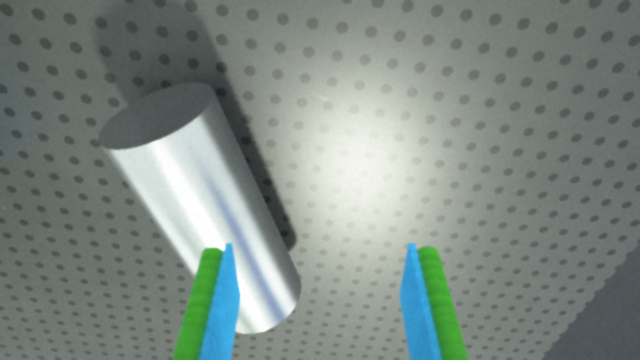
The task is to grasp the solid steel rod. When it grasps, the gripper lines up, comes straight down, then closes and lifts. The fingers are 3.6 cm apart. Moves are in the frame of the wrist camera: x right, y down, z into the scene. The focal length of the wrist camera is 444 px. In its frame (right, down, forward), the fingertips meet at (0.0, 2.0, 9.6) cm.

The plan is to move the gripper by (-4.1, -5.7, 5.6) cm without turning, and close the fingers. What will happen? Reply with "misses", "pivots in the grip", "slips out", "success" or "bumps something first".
slips out

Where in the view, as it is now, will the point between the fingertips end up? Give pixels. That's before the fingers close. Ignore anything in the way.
(200, 71)

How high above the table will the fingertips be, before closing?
1.2 cm

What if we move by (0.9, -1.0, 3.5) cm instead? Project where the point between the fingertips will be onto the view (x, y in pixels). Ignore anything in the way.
(352, 211)

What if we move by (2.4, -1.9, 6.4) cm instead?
(387, 180)

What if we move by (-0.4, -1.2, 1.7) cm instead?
(303, 208)
